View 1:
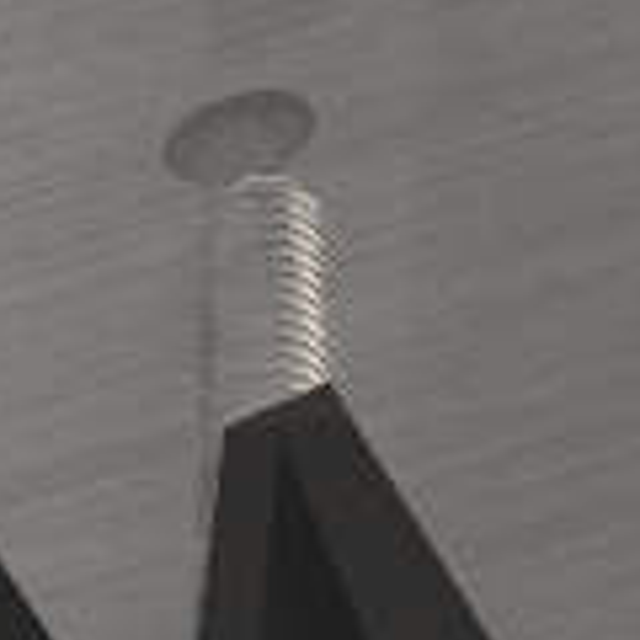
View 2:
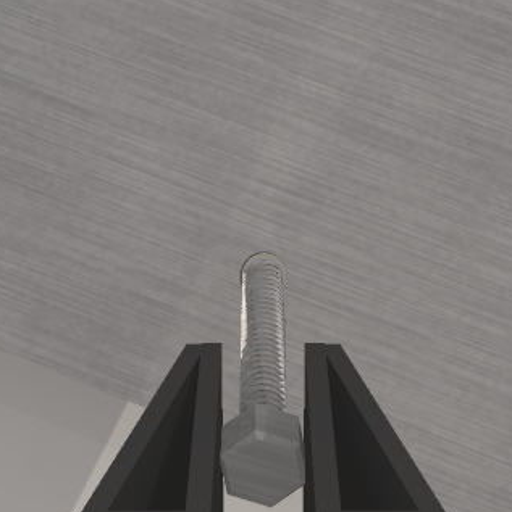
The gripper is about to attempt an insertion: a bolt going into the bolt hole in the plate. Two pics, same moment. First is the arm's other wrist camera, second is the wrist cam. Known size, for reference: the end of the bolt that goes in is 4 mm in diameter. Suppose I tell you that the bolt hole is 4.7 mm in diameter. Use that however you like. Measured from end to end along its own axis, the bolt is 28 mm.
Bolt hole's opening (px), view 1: (239, 138)
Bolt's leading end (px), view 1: (267, 227)
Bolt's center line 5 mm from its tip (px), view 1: (267, 322)
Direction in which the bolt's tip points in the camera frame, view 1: [0.00, -0.30, 0.95]
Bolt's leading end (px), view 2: (263, 275)
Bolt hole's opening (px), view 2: (263, 276)
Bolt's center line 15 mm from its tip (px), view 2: (263, 368)
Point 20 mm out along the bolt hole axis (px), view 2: (260, 276)
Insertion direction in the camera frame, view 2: [0.01, 0.23, 0.97]
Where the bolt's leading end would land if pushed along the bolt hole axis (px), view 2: (263, 275)
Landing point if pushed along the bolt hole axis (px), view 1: (239, 138)
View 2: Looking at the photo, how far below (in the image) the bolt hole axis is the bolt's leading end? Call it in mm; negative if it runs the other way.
0.0
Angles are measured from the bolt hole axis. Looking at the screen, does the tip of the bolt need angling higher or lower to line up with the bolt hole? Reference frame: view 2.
Lower
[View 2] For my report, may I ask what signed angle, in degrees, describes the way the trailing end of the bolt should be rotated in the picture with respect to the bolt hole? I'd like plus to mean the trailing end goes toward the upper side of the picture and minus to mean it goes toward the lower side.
+31°
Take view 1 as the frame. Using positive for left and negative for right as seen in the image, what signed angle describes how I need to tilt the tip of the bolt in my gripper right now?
9°
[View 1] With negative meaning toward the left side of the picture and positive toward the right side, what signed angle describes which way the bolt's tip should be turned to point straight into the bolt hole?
-9°
